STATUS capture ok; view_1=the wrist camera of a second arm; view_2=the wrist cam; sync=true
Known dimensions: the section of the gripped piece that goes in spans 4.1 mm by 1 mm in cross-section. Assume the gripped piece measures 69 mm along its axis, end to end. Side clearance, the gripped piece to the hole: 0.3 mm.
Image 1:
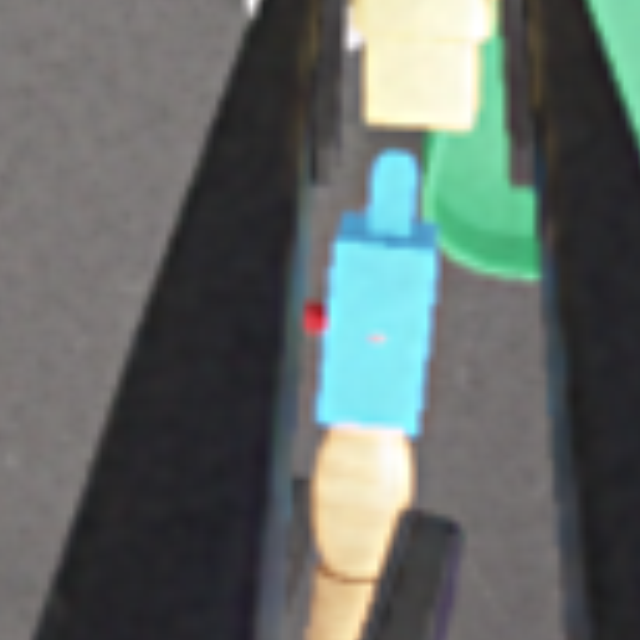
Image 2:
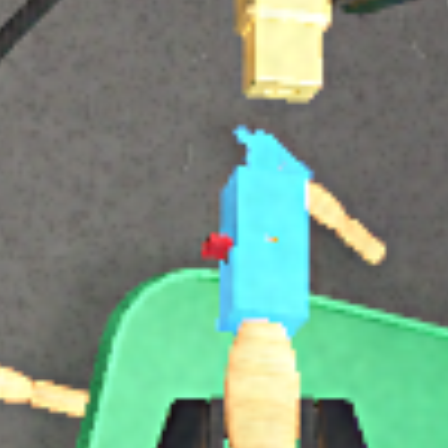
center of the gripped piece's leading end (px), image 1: (397, 154)
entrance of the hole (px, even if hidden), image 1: (421, 109)
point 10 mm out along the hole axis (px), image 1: (419, 194)
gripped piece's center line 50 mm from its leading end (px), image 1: (353, 561)
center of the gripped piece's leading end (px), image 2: (263, 134)
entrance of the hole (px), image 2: (282, 90)
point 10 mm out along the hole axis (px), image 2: (283, 155)
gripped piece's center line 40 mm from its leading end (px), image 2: (262, 396)
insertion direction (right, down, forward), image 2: [0.00, -0.93, 0.37]
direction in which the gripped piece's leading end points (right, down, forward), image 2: [0.01, -0.83, 0.56]
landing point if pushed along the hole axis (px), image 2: (263, 93)
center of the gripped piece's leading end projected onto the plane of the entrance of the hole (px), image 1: (398, 99)

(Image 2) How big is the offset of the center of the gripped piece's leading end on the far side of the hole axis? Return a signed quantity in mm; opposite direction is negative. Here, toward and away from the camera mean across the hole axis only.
1

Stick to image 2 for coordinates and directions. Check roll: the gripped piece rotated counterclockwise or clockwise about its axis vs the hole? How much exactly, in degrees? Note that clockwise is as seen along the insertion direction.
Unclear from this view: probably between 39° clockwise and 19° counterclockwise. A closer look or another angle would help.

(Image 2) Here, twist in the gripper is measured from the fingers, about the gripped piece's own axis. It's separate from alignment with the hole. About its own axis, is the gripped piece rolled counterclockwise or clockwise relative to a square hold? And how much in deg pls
Can't tell exactly from this view: somewhere between 33° clockwise and 26° counterclockwise. A closer look or another angle would help.

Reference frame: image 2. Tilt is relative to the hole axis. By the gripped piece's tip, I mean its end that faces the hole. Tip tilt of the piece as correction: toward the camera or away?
As correction, the tip should be tilted 12° toward the camera.

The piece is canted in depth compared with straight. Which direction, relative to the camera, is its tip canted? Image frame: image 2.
Away from the camera
